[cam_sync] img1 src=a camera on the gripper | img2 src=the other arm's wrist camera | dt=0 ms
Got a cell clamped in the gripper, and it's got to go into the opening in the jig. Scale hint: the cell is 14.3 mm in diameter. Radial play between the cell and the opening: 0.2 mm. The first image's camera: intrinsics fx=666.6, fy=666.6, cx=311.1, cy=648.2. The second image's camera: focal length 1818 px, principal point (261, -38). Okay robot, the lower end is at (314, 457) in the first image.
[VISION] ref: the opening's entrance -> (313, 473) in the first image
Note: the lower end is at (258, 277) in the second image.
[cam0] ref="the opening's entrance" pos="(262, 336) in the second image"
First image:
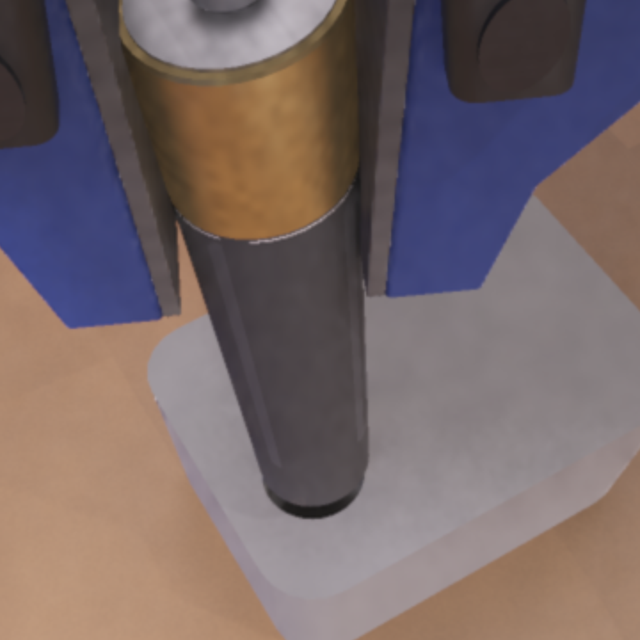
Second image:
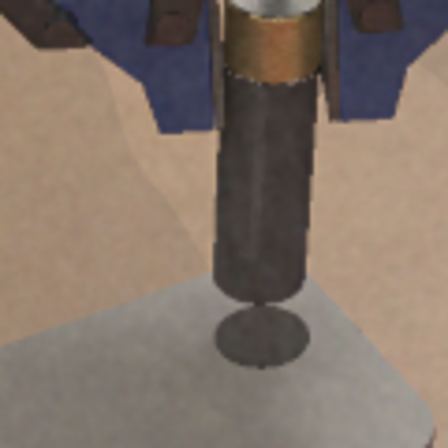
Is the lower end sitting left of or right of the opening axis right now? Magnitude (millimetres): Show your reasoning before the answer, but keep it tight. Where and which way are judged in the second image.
Lower end at (258, 277), opening at (262, 336)
Gap along the axis ≈ 8.9 mm
Pushed straight in, it lands at (259, 323)
Its miss has a component of 2.3 px left
Scale that way ≈ 6.45 px/mm
Offset = 2.3 / 6.45 = 0.4 mm
So: Left, 0.4 mm
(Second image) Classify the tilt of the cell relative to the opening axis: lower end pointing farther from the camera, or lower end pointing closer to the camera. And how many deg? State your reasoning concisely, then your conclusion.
Lower end at (258, 277)
30 mm back along its center line: (267, 113)
If it were straight, that would be at (255, 114)
The difference has a component of 0.9 px farther from the camera
At about 3.8 px/mm, that's 0.9 / 3.8 = 0.2 mm
Its rear end leans asin(0.2 / 30) = 0° that way
So: 0 degrees
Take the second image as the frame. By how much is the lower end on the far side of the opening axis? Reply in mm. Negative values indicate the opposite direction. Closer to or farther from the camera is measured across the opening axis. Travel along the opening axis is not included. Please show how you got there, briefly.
The second image: lower end at (258, 277), opening at (262, 336)
The first image: lower end at (314, 457), opening at (313, 473)
Let g be the gap along the axis, d the offset away from the second image's camera, and s the offset to the right in the second image
s ≈ -0.4 mm
In the second image it looks 8.9 mm out along the axis: 0.76 g + 0.65 d = 8.9
In the first image it looks 1.9 mm out along the axis: 0.52 g - 0.86 d + 0.02 s = 1.9
Solving: g = 9.0 mm, d = 3.2 mm
So: 3.2
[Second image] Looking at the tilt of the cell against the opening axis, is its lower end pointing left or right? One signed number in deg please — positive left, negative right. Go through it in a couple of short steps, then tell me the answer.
Lower end at (258, 277)
30 mm back along its center line: (267, 113)
If it were straight, that would be at (255, 114)
The difference has a component of 12.5 px right
At about 6.87 px/mm, that's 12.5 / 6.87 = 1.8 mm
Its rear end leans asin(1.8 / 30) = 3° that way, so its lower end points left
So: 3
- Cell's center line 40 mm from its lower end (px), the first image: (260, 156)
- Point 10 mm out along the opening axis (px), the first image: (310, 431)
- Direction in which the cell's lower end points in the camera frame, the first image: [0.10, 0.27, 0.96]
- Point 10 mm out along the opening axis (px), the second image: (261, 285)
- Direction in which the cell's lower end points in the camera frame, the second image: [-0.05, 0.88, 0.47]
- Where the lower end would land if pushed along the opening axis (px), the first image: (316, 492)
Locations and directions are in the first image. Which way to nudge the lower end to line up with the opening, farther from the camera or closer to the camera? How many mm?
Farther, 3.2 mm
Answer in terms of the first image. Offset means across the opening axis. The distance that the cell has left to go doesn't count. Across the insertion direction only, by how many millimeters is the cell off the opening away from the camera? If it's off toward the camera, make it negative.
-3.2 mm
